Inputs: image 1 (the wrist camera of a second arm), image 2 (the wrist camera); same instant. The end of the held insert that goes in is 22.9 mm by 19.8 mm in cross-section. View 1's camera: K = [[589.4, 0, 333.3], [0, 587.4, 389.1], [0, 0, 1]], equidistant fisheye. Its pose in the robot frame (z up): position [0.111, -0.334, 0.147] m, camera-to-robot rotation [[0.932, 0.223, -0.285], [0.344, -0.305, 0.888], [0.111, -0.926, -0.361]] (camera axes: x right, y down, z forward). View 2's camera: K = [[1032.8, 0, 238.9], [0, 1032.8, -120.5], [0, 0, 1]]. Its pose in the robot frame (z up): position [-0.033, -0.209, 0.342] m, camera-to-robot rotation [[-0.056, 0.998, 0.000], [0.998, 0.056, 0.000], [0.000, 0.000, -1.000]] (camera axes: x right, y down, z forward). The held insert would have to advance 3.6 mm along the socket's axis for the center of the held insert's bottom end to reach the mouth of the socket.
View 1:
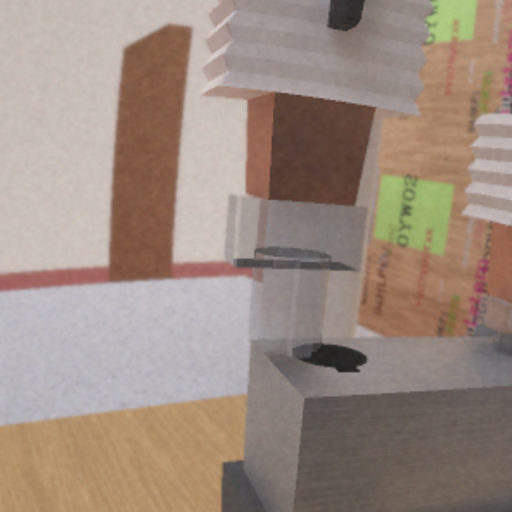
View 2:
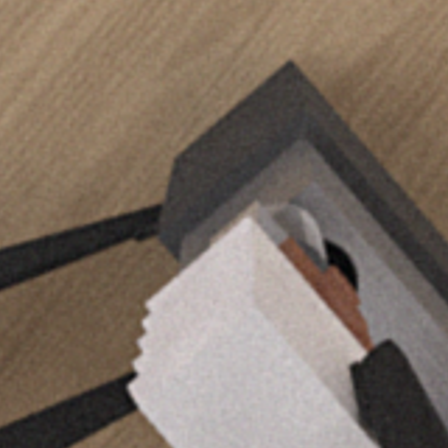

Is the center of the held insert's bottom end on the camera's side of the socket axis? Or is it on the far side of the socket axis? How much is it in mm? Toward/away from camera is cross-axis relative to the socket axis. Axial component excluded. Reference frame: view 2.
11.7 mm to the camera's side
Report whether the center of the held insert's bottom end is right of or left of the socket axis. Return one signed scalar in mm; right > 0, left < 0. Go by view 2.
-6.7
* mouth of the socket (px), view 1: (329, 355)
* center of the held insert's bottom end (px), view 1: (284, 343)
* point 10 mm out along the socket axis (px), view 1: (333, 320)
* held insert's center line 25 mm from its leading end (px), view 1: (293, 250)
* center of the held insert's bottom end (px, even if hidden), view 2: (279, 243)
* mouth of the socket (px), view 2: (314, 282)
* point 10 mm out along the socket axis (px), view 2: (317, 299)
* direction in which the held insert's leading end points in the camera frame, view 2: [0.00, 0.00, 1.00]
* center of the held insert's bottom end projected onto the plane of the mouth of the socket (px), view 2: (278, 237)
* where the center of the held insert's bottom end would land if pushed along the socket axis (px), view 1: (283, 355)
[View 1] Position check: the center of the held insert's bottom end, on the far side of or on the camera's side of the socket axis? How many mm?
4.8 mm to the camera's side
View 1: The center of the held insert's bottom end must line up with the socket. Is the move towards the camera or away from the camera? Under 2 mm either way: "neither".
away
